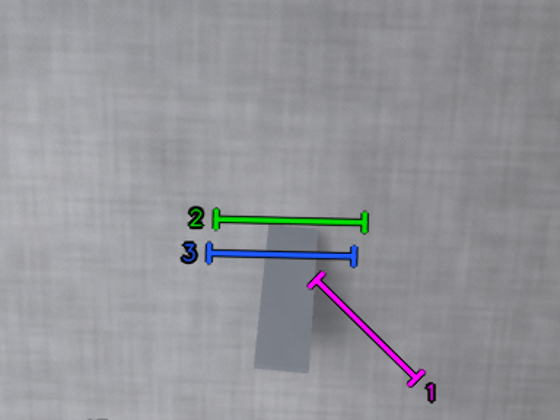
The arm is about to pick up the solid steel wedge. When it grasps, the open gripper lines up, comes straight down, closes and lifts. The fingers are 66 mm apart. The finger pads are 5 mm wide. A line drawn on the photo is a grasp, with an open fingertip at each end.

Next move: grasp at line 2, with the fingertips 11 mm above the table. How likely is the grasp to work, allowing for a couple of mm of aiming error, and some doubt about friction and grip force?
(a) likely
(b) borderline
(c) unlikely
c
